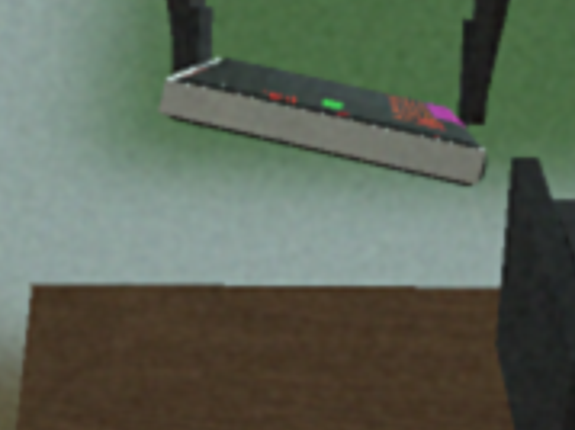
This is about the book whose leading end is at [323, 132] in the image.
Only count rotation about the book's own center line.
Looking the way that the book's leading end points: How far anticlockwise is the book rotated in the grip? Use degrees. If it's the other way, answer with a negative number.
9.8

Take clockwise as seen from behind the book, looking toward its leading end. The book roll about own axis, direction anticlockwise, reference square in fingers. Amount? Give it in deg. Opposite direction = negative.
9.8

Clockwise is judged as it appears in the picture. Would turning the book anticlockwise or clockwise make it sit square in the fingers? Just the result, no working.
Anticlockwise

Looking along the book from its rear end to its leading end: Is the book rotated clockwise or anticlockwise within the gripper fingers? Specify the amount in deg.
Anticlockwise, 9.8°
